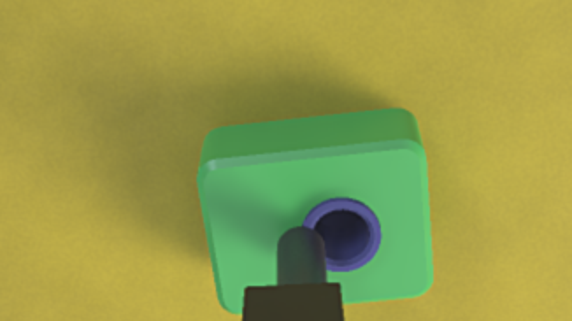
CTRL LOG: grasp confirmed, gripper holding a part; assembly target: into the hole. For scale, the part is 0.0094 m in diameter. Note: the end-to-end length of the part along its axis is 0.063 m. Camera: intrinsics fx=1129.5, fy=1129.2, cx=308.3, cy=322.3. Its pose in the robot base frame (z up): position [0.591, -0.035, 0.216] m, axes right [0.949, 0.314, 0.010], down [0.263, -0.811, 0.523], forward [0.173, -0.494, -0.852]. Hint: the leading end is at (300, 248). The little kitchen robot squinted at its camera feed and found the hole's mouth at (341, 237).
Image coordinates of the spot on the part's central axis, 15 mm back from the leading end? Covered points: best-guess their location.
(301, 279)
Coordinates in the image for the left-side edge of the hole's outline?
(312, 238)
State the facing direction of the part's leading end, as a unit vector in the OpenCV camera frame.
[-0.02, -0.44, 0.90]
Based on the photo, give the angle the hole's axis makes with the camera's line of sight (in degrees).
27.3°
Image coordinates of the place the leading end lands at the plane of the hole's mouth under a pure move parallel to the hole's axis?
(300, 247)
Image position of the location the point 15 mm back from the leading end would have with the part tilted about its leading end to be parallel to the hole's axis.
(301, 286)
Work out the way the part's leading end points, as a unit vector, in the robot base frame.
[0.02, -0.10, -1.00]
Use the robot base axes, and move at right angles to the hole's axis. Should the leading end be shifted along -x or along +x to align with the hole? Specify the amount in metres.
+x, 0.0068 m
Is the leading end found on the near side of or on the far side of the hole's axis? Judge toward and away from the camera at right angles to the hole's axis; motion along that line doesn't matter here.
Far side
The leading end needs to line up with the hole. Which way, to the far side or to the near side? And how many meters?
Near side, 0.0018 m
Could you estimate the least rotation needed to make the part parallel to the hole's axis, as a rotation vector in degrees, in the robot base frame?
[6, 1, 0]
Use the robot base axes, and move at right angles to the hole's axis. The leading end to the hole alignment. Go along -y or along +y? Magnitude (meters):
+y, 0.0045 m
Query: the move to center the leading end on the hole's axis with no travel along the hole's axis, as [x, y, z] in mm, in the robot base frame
[6.8, 4.5, 0.0]
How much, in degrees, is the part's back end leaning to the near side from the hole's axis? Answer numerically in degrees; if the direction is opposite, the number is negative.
5.7
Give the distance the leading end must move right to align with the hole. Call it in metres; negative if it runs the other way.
0.0080
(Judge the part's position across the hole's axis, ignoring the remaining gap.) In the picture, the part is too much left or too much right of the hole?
Too much left
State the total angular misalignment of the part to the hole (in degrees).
5.7°
